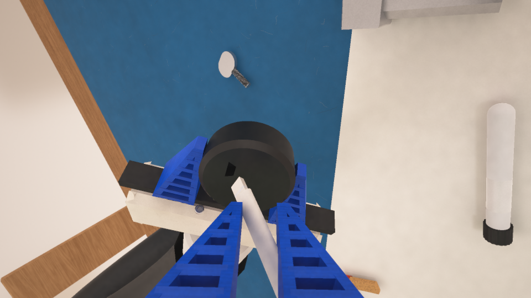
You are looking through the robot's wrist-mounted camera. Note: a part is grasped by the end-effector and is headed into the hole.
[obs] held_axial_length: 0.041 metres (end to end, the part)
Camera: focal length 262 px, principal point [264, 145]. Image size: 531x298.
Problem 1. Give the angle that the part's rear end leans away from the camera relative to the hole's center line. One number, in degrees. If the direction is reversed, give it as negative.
+11
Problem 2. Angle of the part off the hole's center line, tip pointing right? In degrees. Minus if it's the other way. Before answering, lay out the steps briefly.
Tip at [237, 181]
30 mm back along its center line: [270, 257]
If it were straight, that would be at [224, 253]
The difference has a component of 48.7 px right
At about 3.27 px/mm, that's 48.7 / 3.27 = 14.9 mm
Its rear end leans asin(14.9 / 30) = 30° that way, so its tip points left
So: -30
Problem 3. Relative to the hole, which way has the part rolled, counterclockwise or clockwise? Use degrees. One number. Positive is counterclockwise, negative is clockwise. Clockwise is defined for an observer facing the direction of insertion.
-15
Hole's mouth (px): [230, 170]
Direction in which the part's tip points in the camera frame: [-0.41, -0.73, 0.55]
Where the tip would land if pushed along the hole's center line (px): [239, 172]
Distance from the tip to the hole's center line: 3.6 mm
